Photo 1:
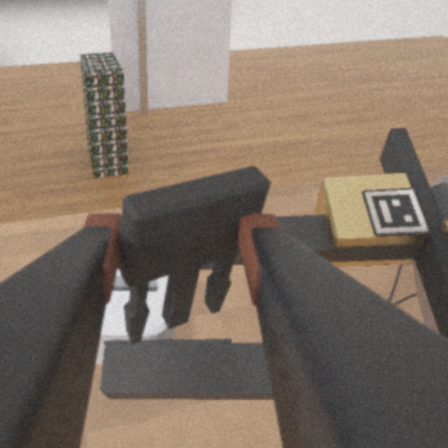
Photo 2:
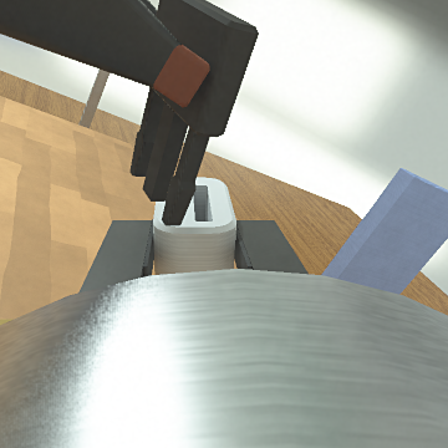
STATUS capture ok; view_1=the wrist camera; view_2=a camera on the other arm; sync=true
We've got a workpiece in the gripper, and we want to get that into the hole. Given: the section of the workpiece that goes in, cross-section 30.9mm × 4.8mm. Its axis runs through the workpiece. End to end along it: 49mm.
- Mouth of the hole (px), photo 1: [109, 282]
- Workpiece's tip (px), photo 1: [174, 319]
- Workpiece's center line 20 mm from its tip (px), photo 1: [183, 273]
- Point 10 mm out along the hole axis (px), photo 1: [105, 269]
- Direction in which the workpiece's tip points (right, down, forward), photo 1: [-0.10, 0.82, 0.57]
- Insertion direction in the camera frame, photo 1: [0.04, 0.64, 0.77]
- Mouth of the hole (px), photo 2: [201, 201]
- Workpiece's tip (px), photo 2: [153, 196]
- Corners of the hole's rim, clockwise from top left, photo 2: [192, 185], [207, 185], [212, 221], [195, 221]
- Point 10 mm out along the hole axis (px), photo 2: [202, 172]
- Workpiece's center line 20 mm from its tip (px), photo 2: [172, 129]
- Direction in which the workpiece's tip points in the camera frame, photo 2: [-0.27, 0.79, 0.55]
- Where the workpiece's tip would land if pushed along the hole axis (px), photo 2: [154, 229]
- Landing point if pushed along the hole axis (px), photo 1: [174, 331]

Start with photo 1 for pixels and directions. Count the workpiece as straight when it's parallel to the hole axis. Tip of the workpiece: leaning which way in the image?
Left

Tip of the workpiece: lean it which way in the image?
Right

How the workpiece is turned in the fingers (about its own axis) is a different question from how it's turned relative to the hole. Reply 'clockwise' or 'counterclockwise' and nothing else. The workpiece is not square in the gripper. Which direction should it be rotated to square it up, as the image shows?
clockwise

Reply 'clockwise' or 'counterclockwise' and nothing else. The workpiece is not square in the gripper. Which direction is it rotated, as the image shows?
counterclockwise

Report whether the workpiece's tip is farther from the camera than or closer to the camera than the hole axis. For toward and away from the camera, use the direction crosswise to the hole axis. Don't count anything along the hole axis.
Closer

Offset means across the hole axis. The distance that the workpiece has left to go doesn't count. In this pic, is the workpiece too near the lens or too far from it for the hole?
Too near

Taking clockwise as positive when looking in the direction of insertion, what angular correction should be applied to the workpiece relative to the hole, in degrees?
26.2°

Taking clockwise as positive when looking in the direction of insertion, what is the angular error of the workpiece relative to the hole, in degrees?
-26.2°

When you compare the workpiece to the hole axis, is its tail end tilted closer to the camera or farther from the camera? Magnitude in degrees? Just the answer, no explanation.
13.6° farther

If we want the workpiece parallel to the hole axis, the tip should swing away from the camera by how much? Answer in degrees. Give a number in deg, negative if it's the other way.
13.6

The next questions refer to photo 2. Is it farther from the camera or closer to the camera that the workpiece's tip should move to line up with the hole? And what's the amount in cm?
2.10 cm farther

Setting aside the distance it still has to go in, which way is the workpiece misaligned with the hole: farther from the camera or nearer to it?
Nearer
